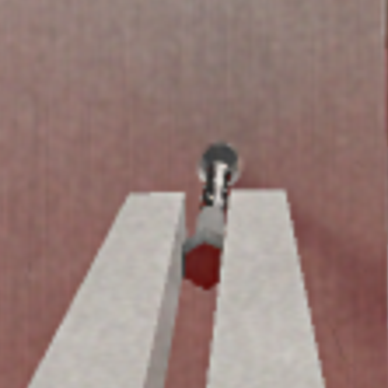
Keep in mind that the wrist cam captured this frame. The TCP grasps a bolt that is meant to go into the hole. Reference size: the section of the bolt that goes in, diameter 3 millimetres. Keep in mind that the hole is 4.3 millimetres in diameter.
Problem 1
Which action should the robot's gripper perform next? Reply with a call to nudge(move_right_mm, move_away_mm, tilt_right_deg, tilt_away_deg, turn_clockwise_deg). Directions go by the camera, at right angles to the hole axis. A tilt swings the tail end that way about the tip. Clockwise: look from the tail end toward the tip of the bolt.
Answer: nudge(0.0, -0.4, 0, 0, 0)
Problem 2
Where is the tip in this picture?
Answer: (218, 174)
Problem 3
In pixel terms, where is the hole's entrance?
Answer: (219, 164)
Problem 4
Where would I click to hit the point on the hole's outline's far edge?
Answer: (216, 183)
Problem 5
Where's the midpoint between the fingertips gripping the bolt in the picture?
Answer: (208, 217)
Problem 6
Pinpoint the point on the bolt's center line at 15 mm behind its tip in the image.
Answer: (210, 230)
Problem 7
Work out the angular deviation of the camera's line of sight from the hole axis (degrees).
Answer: 21
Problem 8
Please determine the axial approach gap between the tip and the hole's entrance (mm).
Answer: 2
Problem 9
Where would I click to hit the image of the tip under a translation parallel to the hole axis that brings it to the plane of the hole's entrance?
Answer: (219, 168)
